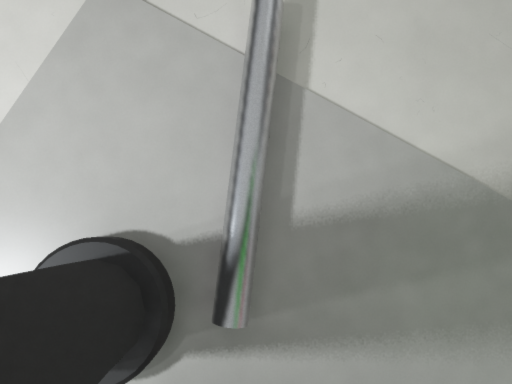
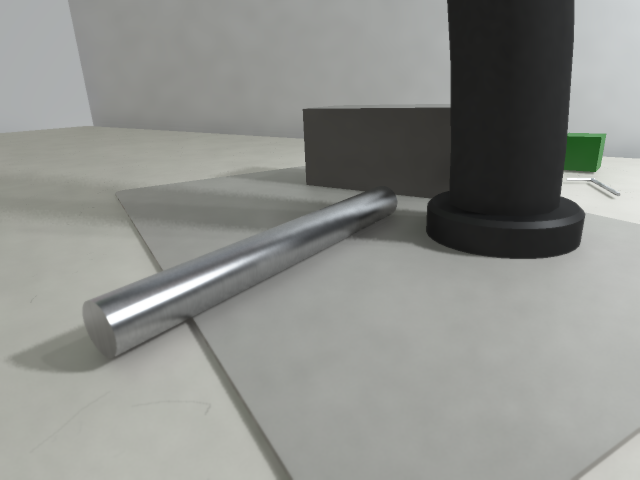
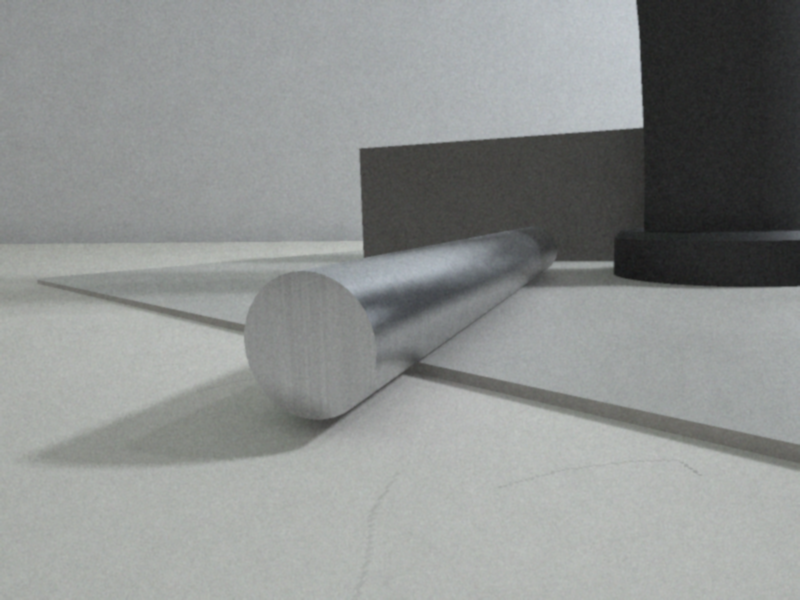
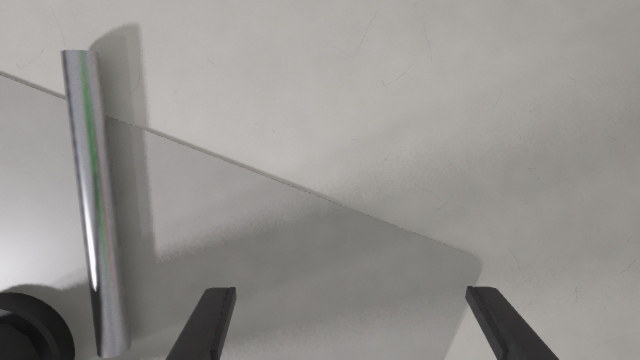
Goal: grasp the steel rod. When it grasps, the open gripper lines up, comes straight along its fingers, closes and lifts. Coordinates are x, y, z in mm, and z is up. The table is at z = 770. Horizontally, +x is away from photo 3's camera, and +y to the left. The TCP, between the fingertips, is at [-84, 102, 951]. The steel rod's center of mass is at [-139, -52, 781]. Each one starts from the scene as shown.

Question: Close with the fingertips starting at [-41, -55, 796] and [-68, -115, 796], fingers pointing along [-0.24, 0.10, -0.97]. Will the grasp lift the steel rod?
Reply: No

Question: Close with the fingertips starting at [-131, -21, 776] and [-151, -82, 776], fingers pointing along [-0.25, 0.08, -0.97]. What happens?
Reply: It's held firmly, and lifts cleanly.

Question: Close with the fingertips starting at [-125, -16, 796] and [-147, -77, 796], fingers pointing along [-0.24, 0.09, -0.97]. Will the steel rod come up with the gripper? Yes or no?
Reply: No

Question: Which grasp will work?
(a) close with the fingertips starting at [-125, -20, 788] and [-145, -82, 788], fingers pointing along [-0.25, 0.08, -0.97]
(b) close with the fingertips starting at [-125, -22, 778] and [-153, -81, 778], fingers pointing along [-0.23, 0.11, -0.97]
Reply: (b)

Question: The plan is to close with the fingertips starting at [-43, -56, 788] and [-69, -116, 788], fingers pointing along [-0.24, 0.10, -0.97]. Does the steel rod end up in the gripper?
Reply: No
